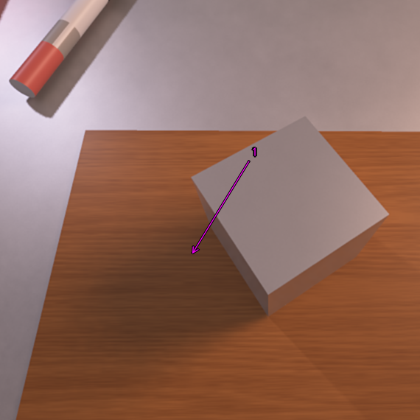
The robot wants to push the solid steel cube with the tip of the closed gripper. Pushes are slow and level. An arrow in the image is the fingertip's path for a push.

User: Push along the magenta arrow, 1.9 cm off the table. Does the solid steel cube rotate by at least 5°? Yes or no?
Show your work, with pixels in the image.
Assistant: The push goes from [248, 161] to [192, 252].
In the image, it goes mostly down.
The center of mass is at [285, 222]. Projected to the push's height, it's at [284, 230].
The push's line passes left of the center of mass.
Pushing down, left of the center of mass, turns it counterclockwise.
Answer: Yes
